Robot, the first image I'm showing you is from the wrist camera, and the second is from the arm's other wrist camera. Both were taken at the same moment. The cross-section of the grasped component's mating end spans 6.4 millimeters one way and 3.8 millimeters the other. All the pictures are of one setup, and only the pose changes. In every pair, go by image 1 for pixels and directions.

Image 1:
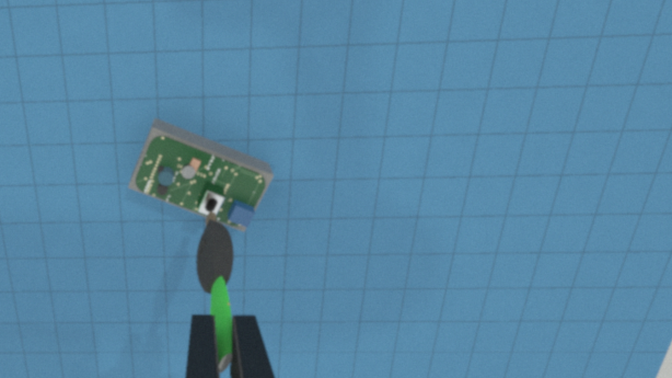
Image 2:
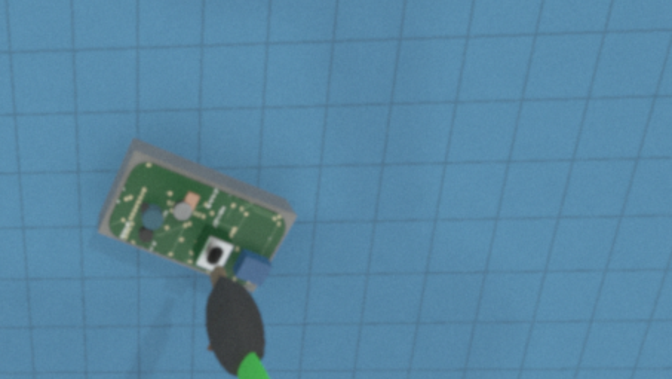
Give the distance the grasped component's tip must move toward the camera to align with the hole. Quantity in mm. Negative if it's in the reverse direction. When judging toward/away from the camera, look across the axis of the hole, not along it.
2

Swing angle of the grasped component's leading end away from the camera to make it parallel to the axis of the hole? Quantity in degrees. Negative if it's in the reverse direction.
0

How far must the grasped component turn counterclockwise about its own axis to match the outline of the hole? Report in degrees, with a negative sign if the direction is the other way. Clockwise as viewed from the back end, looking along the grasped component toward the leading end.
0

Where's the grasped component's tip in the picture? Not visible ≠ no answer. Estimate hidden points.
(210, 217)

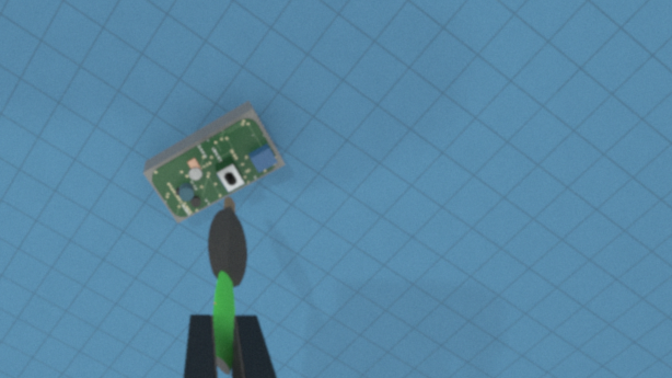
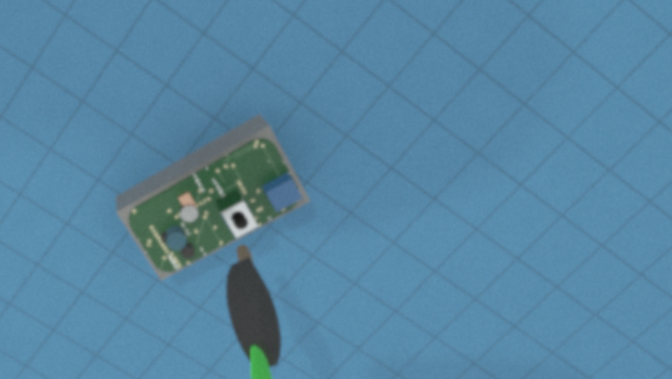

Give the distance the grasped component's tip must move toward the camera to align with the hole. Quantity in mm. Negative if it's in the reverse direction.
2

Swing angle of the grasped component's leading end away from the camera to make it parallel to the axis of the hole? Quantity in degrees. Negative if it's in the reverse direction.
4

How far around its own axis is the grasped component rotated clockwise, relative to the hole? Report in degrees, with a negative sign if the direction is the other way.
0

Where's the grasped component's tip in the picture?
(229, 202)

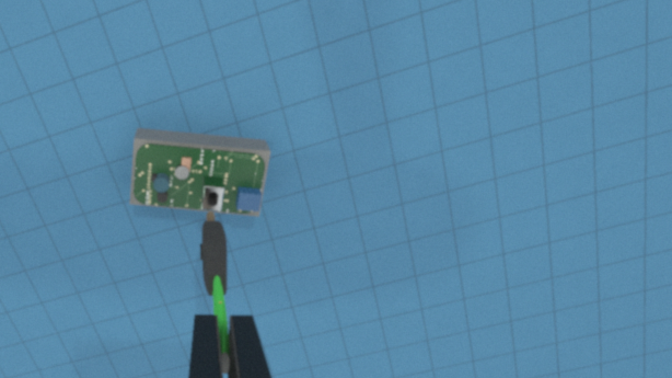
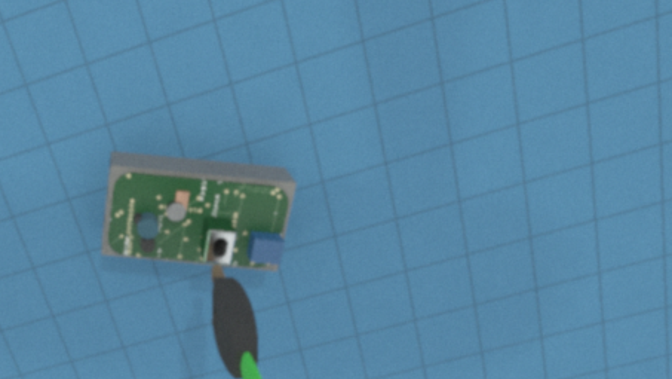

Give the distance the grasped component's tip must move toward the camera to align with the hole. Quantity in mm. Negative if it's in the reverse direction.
8

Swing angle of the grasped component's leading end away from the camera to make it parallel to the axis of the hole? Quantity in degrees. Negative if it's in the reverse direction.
0

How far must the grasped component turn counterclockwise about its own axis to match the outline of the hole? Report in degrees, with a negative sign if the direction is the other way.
-8

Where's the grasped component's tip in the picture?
(210, 217)
